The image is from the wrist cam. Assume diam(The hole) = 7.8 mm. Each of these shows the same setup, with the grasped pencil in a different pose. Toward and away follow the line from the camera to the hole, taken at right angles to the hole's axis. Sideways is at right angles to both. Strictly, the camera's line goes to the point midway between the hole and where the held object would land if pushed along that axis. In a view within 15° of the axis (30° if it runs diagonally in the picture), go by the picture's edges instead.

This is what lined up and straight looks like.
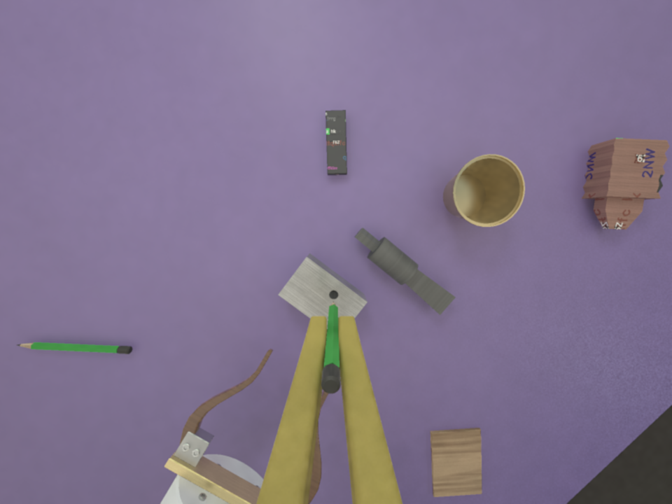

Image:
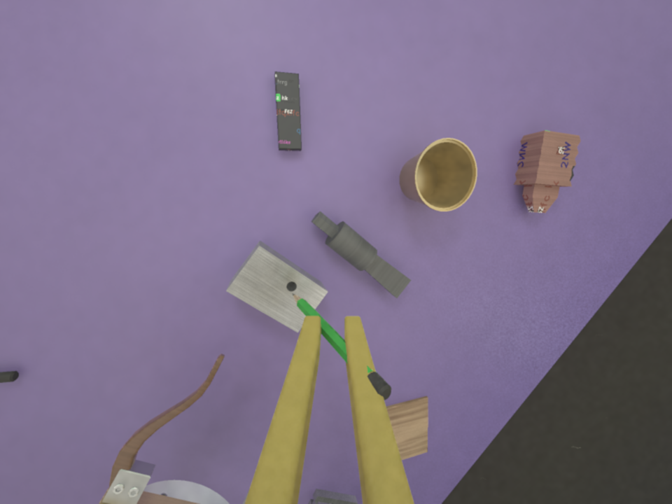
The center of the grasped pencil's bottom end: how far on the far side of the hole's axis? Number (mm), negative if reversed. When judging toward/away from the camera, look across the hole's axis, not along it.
+2.7
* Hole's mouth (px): (291, 286)
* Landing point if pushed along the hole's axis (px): (291, 290)
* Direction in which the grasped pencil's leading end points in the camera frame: [-0.48, -0.25, 0.84]
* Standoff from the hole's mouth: 8.7 mm

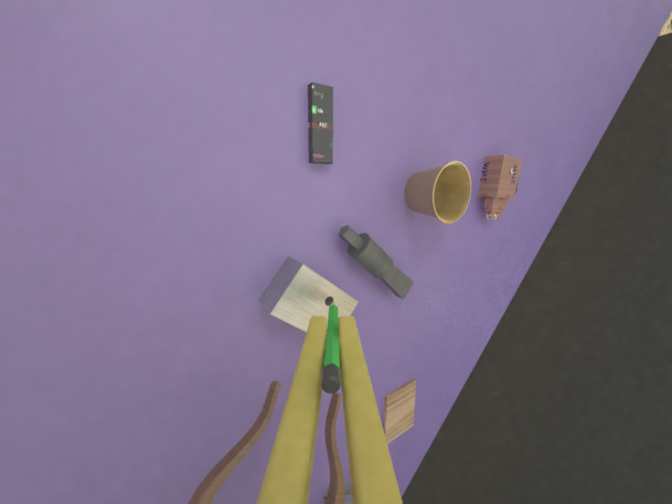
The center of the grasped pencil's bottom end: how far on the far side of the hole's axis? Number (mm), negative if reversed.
+1.4
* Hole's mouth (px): (329, 301)
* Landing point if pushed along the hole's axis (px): (331, 300)
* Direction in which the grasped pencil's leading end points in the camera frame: [0.00, -0.11, 0.99]
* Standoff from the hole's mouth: 3.2 mm

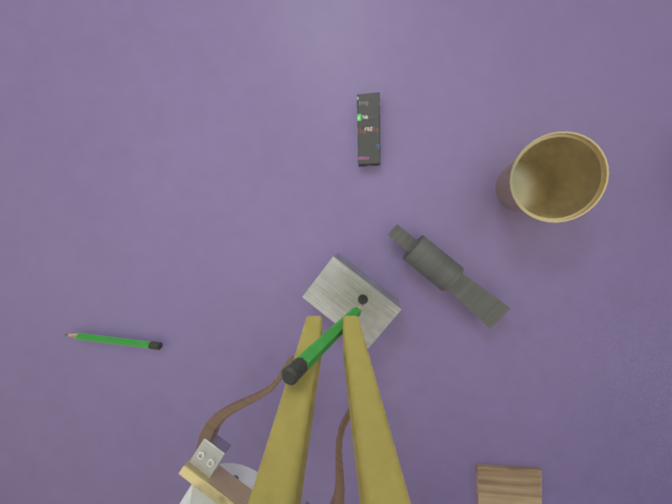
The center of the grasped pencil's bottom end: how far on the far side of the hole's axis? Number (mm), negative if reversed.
+4.4
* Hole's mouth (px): (362, 299)
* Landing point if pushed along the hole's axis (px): (362, 305)
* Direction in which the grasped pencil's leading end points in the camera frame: [0.36, -0.08, 0.93]
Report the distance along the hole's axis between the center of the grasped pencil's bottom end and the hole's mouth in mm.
Can't tell exactly from this far: probably 0 to 11 mm. A closer look would settle it.

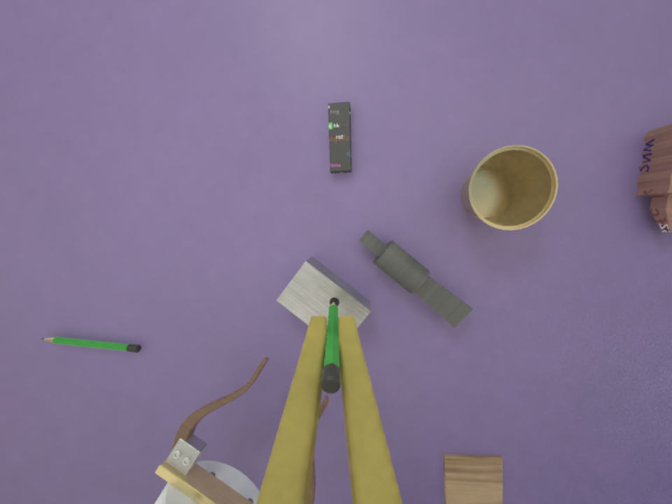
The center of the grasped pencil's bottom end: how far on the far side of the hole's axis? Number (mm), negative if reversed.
-1.4
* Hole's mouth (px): (334, 302)
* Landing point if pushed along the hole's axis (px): (334, 300)
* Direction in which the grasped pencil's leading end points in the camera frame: [0.00, -0.11, 0.99]
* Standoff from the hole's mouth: 5.0 mm

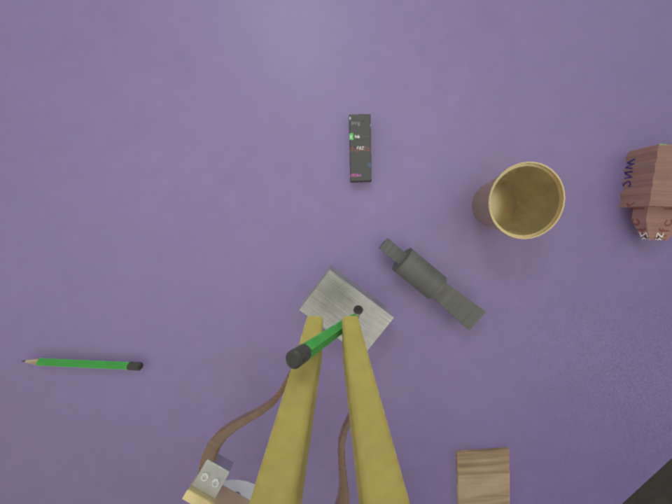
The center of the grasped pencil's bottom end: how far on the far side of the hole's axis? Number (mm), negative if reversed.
0.0
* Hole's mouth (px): (358, 309)
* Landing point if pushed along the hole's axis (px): (358, 309)
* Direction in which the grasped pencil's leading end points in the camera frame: [0.32, 0.06, 0.95]
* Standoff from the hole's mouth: 11.2 mm

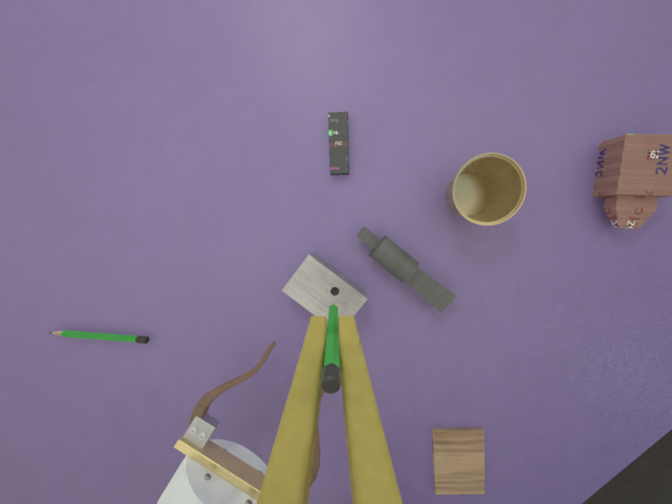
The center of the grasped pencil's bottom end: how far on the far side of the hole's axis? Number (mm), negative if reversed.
+0.7
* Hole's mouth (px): (334, 291)
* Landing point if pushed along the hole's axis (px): (335, 292)
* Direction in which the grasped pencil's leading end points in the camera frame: [0.00, -0.11, 0.99]
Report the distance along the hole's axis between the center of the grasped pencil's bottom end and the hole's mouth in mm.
Can't tell exactly from this far: probably 17 to 41 mm. A closer look would settle it.

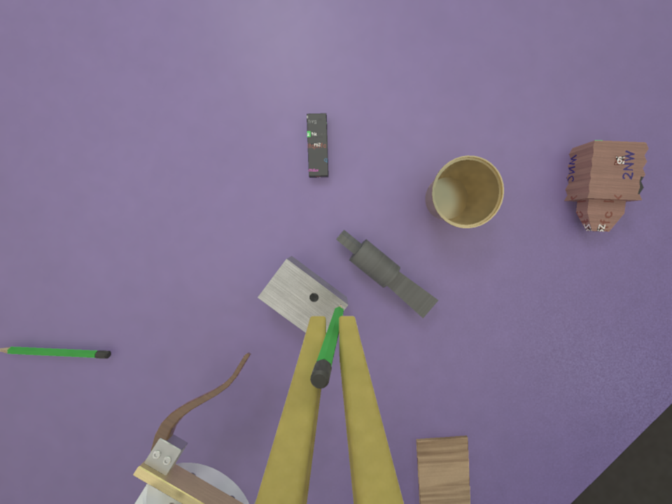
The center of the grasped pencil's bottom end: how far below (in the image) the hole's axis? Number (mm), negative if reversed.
+1.3
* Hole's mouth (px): (314, 297)
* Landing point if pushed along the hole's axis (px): (340, 298)
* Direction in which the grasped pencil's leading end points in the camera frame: [0.09, -0.07, 0.99]
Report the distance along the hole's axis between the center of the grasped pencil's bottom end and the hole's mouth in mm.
Can't tell exactly when looking along the axis: probably 7 to 31 mm. A look from the side would help.
